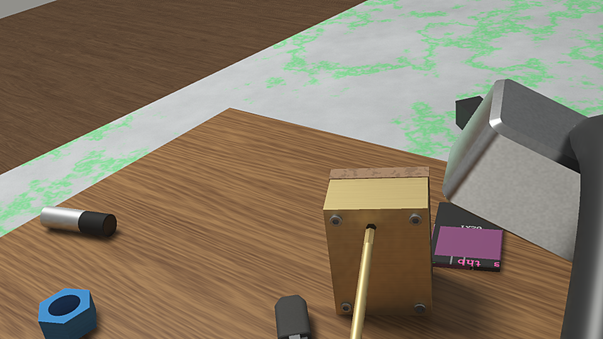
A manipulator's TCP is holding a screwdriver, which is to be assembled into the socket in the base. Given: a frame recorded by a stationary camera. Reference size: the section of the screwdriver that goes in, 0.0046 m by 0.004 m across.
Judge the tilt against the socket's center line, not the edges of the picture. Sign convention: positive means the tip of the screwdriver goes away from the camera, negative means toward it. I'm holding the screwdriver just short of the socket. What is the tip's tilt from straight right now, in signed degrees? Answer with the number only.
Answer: -7
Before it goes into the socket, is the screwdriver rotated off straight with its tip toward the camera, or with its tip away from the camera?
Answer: It's rotated with its tip toward the camera.
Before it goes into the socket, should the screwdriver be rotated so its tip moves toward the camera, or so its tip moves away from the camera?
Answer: It should be rotated so its tip moves away from the camera.
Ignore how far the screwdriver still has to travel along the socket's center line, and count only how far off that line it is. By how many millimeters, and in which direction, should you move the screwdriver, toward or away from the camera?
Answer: 0.9 mm toward the camera
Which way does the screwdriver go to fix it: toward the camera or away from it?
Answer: Toward the camera, 0.9 mm.
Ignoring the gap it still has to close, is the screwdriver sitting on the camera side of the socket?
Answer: No
